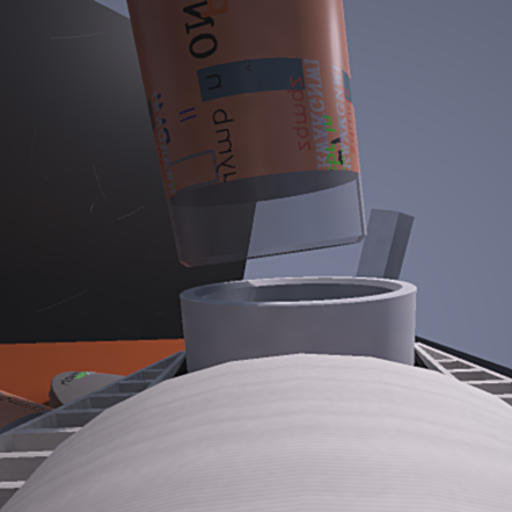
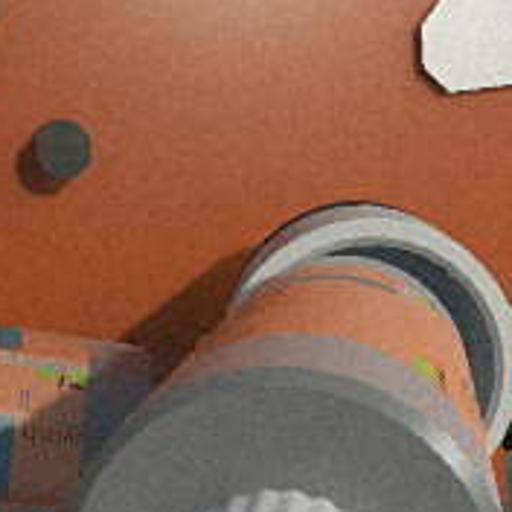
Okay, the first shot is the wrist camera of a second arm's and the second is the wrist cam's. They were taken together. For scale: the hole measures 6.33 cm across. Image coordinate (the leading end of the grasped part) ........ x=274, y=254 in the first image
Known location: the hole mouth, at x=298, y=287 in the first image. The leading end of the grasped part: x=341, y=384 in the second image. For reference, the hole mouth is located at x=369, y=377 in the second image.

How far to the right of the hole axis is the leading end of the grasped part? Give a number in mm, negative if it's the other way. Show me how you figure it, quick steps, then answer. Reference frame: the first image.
Leading end at x=274, y=254, hole at x=298, y=287
Gap along the axis ≈ 10.7 mm
Pushed straight in, it lands at x=276, y=287
Its miss has a component of 22.4 px to the left
Scale that way ≈ 3.03 px/mm
Offset = 22.4 / 3.03 = 7.4 mm
Answer: -7.4
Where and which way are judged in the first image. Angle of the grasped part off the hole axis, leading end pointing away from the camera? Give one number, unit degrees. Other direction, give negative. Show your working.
If it were straight, the grasped part would be seen about 88° from end-on
It's seen about 89° from end-on
Its tail end leans 89 - 88 = 1° further from the camera, so its leading end points nearer to the camera
Answer: -1
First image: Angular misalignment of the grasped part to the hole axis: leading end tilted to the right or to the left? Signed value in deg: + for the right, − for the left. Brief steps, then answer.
Leading end at x=274, y=254
50 mm back along its center line: x=248, y=85
If it were straight, that would be at x=266, y=82
The difference has a component of 18.4 px to the left
At about 3.35 px/mm, that's 18.4 / 3.35 = 5.5 mm
Its tail end leans asin(5.5 / 50) = 6° that way, so its leading end points to the right
Answer: 6
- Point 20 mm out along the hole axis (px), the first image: x=296, y=224
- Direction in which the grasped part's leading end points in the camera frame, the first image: [0.14, 0.96, 0.23]
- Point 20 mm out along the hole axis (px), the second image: x=375, y=396
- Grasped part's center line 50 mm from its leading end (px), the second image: x=326, y=438
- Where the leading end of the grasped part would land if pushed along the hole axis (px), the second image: x=338, y=375
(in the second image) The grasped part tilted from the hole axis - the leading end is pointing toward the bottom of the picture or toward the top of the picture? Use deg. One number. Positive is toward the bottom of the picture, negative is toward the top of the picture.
0
